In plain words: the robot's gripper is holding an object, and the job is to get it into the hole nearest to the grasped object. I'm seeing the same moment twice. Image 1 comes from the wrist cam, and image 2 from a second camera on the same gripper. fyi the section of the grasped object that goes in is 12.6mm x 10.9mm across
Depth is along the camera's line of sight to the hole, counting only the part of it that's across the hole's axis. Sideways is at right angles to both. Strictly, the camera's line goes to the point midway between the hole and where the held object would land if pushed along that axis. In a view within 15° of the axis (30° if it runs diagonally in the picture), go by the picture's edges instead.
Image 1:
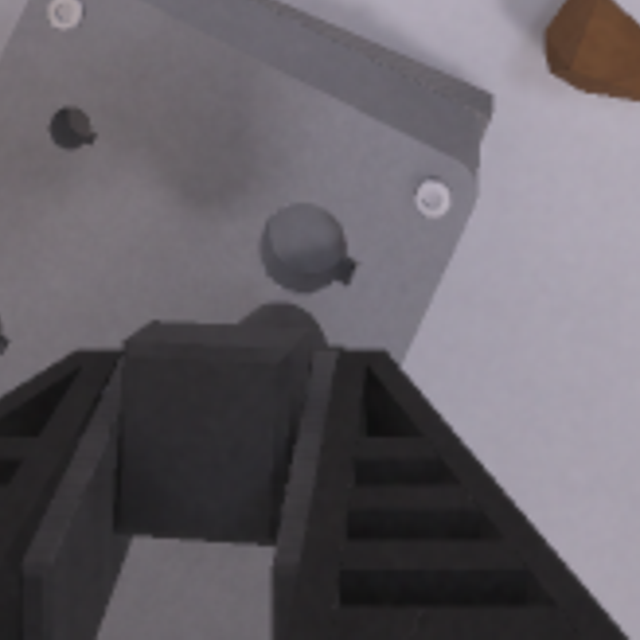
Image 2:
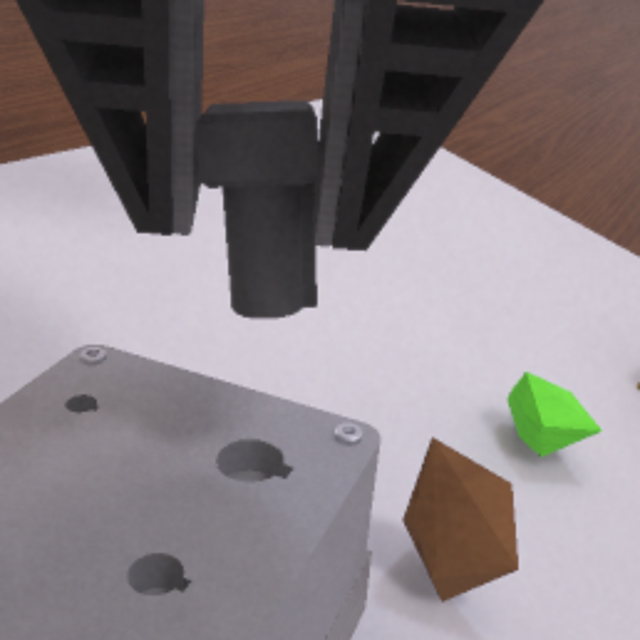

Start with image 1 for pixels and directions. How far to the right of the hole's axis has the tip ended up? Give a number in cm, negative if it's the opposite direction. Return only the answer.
0.26

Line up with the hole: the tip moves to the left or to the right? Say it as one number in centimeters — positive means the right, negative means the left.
-0.26

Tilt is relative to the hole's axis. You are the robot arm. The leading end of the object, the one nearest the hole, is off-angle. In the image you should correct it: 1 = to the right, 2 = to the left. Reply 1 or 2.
2

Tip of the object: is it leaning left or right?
Right.

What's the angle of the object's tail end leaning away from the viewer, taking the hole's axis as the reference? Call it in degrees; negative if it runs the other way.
-6

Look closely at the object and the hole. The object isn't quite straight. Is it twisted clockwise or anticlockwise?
anticlockwise

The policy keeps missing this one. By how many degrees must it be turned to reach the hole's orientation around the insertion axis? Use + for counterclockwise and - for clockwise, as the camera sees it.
-25°

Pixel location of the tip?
(280, 355)

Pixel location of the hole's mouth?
(302, 248)

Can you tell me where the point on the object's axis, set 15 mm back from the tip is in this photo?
(240, 398)

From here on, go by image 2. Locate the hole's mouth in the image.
(249, 459)

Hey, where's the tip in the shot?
(268, 307)

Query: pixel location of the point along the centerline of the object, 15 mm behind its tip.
(262, 204)

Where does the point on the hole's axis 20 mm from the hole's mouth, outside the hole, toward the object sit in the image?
(251, 358)

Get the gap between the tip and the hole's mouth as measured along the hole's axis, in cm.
2.95

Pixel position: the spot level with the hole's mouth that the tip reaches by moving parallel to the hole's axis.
(263, 463)

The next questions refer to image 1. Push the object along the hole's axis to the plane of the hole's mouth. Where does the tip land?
(320, 257)

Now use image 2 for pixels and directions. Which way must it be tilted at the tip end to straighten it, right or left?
left

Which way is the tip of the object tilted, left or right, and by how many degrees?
Right, 5 degrees
